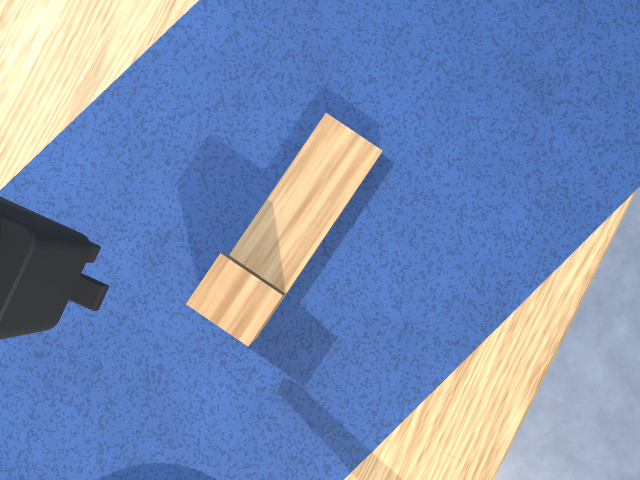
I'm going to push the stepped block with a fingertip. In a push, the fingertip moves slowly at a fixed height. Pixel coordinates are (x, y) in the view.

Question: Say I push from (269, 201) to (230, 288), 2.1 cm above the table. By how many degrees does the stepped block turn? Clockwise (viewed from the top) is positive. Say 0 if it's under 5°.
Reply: -11
